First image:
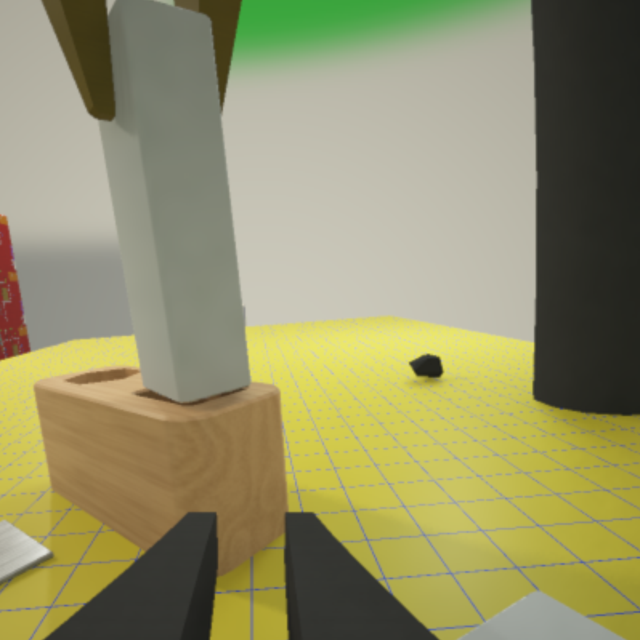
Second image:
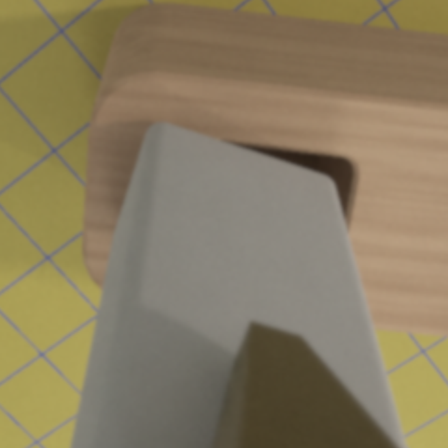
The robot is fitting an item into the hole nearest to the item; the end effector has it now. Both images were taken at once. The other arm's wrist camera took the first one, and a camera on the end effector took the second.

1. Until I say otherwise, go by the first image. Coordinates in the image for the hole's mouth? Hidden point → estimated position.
x=189, y=390

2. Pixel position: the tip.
x=195, y=386

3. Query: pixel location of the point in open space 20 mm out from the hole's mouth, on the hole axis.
x=183, y=337

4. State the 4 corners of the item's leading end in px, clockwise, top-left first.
x=143, y=386, x=204, y=372, x=252, y=385, x=183, y=404

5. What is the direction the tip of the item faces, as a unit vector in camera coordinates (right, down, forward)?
[0.10, 0.97, 0.21]

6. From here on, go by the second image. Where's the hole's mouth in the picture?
x=249, y=217

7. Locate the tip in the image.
x=222, y=214

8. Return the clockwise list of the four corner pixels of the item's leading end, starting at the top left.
x=153, y=121, x=334, y=181, x=286, y=299, x=113, y=245

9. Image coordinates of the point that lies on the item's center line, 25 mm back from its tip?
x=223, y=265

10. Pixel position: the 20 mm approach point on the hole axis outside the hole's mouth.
x=251, y=261

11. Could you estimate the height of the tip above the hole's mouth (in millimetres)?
2.3

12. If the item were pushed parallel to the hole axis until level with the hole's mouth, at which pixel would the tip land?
x=222, y=209

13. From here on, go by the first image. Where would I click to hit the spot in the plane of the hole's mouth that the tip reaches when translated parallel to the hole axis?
x=195, y=392

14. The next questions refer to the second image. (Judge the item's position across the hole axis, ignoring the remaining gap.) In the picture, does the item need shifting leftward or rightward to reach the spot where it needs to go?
It needs shifting rightward.

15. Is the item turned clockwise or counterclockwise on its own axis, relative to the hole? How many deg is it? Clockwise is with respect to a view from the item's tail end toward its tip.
12° clockwise

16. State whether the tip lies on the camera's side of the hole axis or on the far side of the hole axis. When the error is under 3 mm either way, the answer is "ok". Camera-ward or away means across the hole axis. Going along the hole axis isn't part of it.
ok

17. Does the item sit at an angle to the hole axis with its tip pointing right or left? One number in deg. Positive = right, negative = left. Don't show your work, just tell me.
0

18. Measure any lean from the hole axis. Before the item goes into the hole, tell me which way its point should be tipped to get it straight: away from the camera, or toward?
Toward

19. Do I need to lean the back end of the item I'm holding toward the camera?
No.

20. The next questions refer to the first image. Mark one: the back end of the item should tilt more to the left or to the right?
right

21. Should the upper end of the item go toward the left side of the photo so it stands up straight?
No
